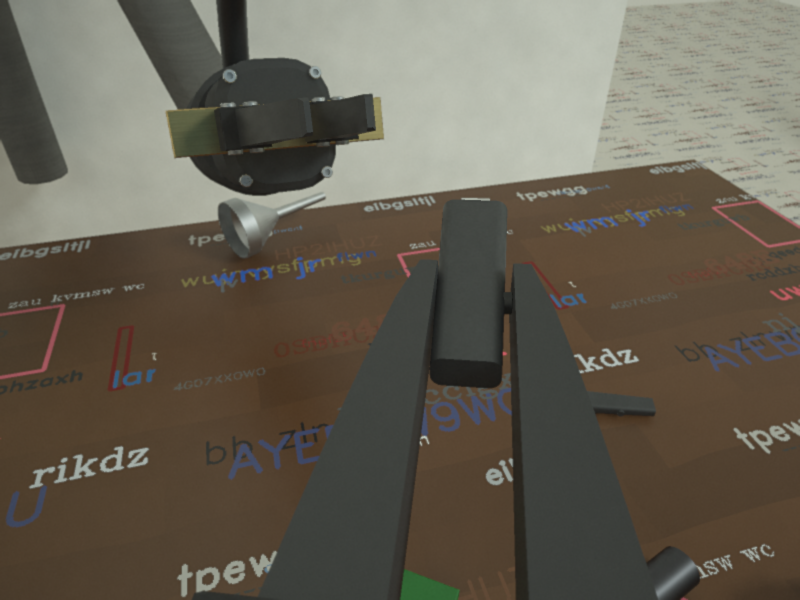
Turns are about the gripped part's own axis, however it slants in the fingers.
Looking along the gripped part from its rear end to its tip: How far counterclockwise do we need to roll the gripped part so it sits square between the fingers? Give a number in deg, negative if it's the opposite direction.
0
